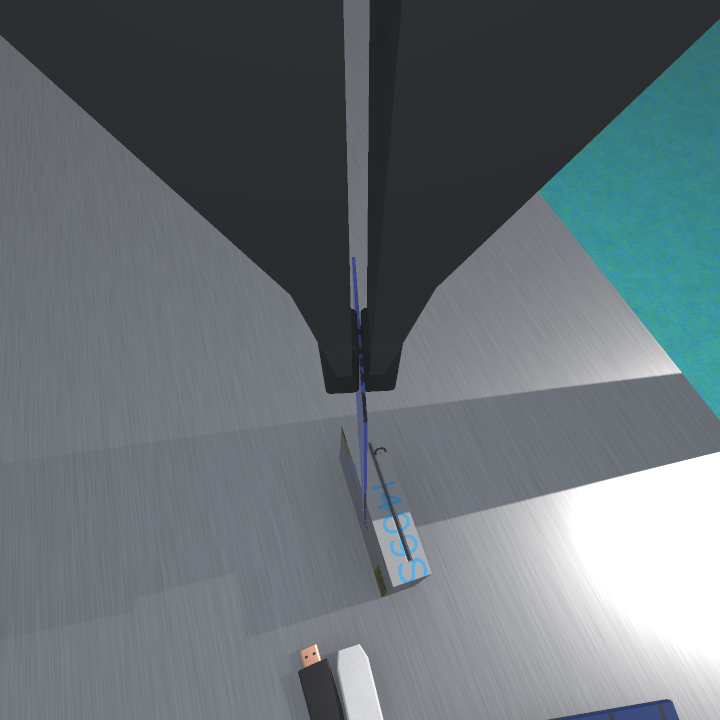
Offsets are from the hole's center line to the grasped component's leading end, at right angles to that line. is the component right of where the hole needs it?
no
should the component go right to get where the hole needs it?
yes
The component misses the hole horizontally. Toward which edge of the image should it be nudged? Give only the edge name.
right
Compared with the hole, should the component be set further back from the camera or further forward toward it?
Further forward
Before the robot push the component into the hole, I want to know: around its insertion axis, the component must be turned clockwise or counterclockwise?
Counterclockwise
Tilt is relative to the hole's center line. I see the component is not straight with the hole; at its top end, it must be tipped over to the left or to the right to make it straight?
It must be tipped to the right.
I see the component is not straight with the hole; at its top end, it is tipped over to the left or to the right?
It is tipped to the left.
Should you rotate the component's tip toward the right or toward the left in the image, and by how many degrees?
Toward the left, 4.6°
